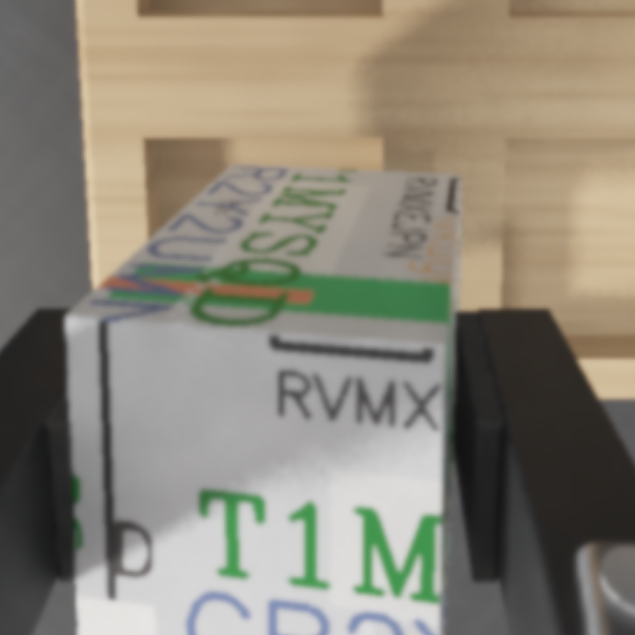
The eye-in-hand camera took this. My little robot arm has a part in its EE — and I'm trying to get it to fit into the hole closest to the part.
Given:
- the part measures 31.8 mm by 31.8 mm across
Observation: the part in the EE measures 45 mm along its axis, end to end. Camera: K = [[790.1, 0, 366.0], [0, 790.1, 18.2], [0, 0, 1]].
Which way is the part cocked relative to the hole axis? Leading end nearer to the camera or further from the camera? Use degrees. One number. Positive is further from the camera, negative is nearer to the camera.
1

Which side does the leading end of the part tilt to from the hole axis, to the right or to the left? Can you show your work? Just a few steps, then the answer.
Leading end at [345, 280]
30 mm back along its center line: [293, 407]
If it were straight, that would be at [337, 423]
The difference has a component of 45.8 px to the left
At about 9.86 px/mm, that's 45.8 / 9.86 = 4.6 mm
Its back end leans asin(4.6 / 30) = 9° that way, so its leading end points to the right
=> Right

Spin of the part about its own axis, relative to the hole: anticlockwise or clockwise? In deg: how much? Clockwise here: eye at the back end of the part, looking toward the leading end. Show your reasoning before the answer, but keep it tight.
Across its leading end, its midline runs from [234, 272] to [460, 288]
Matched to the hole, that would run from [234, 272] to [460, 288]
So it's rolled about 0°
=> 0°

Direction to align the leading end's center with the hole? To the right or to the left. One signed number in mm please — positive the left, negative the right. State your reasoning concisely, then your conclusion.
Leading end at [345, 280], hole at [265, 251]
Gap along the axis ≈ 12.6 mm
Pushed straight in, it lands at [347, 240]
Its miss has a component of 78.9 px to the right
Scale that way ≈ 6.46 px/mm
Offset = 78.9 / 6.46 = 12.2 mm
=> 12.2

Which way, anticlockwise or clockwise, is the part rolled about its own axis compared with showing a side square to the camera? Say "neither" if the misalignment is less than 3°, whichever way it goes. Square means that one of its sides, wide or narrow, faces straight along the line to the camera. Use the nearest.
Anticlockwise

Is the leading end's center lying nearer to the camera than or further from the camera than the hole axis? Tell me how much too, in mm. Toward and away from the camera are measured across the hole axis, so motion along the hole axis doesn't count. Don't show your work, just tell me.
Nearer, 3.9 mm

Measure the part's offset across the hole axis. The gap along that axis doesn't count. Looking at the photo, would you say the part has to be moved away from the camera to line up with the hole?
Yes

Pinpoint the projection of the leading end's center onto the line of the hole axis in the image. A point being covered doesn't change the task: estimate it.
[254, 292]
